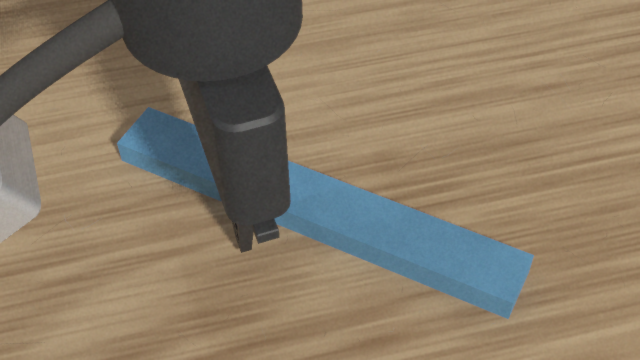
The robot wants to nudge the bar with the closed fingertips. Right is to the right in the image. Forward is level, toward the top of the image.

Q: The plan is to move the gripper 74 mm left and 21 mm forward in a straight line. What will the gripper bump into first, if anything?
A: Nothing
